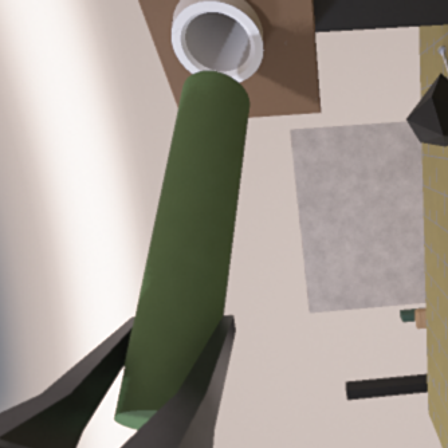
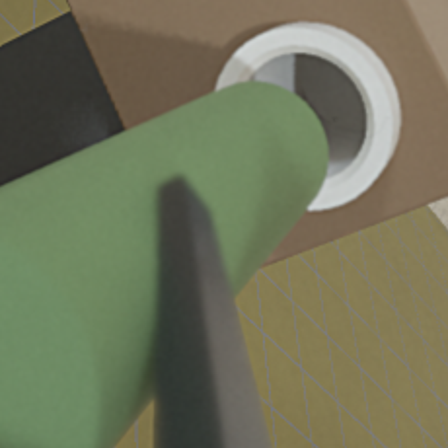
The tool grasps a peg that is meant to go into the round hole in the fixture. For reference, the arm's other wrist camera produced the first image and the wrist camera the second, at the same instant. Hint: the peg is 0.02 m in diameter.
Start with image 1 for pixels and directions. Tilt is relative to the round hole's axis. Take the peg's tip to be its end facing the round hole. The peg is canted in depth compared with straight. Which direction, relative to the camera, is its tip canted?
Toward the camera

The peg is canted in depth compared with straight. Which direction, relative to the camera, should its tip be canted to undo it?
Away from the camera

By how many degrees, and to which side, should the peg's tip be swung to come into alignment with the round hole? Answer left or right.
5 degrees, left

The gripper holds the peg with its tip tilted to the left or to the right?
The tip is tilted to the right.

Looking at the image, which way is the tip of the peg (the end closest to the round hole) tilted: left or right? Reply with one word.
right
